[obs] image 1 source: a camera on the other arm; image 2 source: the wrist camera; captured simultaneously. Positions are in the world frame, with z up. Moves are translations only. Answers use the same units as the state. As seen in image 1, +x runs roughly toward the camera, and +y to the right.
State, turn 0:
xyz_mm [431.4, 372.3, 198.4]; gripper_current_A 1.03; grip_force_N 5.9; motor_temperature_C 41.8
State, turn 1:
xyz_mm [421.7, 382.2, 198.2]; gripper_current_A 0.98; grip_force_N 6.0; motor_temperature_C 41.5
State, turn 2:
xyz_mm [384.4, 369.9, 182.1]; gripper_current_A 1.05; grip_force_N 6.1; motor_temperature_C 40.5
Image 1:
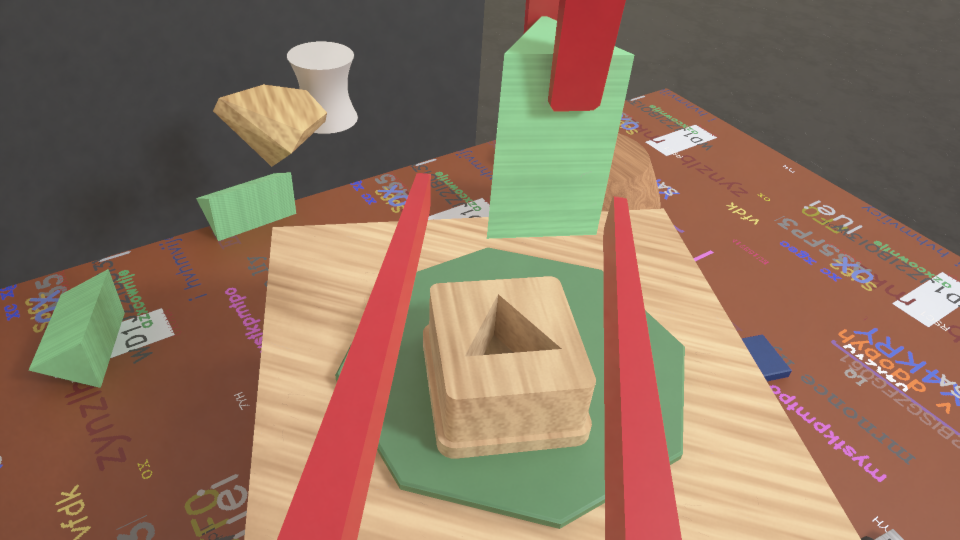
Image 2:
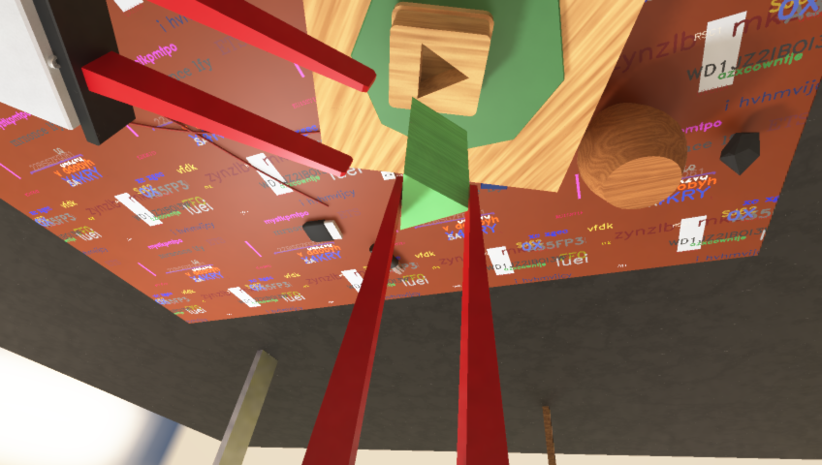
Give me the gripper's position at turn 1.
[421.7, 382.2, 198.2]
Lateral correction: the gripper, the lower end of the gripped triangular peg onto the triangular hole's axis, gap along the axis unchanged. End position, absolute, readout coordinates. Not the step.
[385.5, 366.6, 182.1]
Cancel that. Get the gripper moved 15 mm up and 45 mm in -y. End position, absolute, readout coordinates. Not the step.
[384.4, 324.9, 197.1]
